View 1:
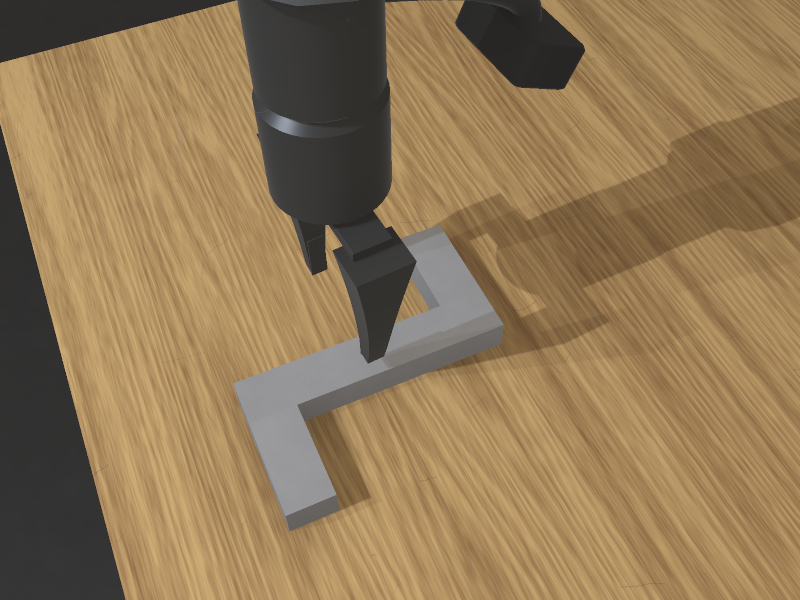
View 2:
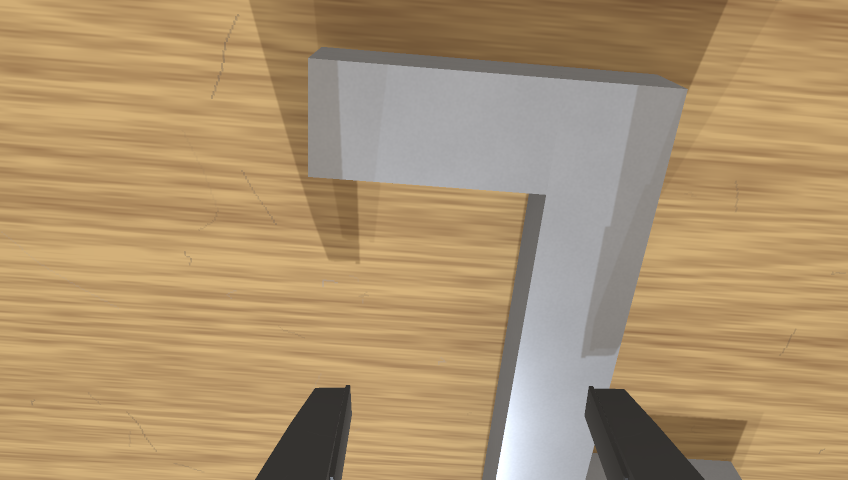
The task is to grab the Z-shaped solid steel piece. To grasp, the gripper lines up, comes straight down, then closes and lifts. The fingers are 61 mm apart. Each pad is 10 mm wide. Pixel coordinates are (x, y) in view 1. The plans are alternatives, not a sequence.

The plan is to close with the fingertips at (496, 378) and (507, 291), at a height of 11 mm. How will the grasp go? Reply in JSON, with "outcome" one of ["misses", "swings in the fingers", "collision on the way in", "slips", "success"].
{"outcome": "slips"}

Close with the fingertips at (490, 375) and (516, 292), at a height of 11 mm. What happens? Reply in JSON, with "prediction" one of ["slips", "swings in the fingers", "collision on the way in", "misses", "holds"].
{"prediction": "slips"}

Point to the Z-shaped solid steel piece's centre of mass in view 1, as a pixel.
(372, 362)
